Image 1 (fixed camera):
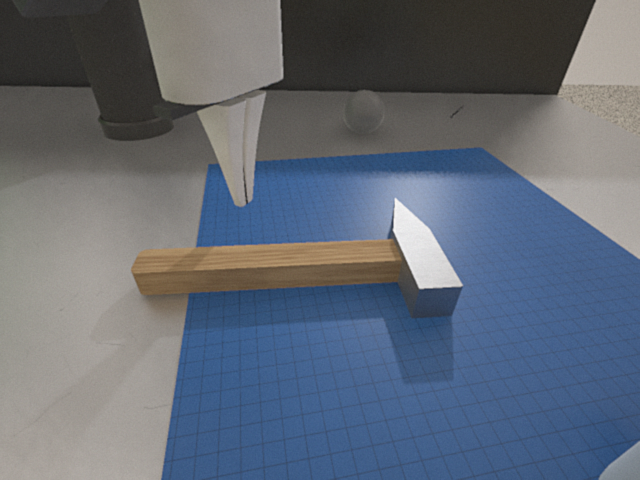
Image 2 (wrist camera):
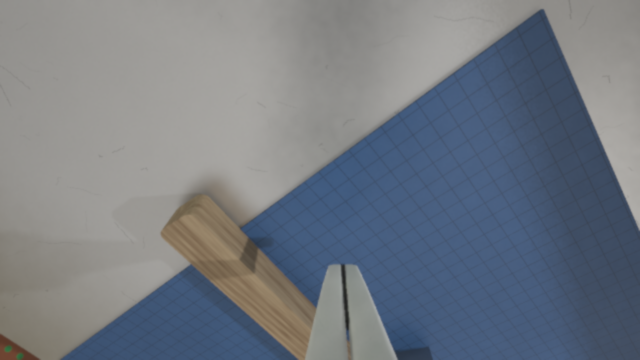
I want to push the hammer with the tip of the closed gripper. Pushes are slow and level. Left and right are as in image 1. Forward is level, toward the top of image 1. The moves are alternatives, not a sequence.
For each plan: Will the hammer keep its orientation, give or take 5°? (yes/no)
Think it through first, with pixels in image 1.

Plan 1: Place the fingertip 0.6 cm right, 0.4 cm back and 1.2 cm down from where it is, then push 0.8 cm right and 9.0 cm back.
Center of mass: (401, 259)
Path: (251, 219) to (242, 303)
Looking along the push, its line passes 10.6 cm right of the center of mass.
Pushing on the right turns it counterclockwise.
Answer: no

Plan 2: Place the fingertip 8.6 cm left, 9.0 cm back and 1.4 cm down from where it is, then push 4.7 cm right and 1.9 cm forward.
Center of mass: (401, 259)
Path: (77, 298) to (167, 278)
Looking along the push, its line passes 3.8 cm left of the center of mass.
The fingertip meets that side 47° from head-on, so it slides along it, and the force ends up near the center of mass.
Answer: yes
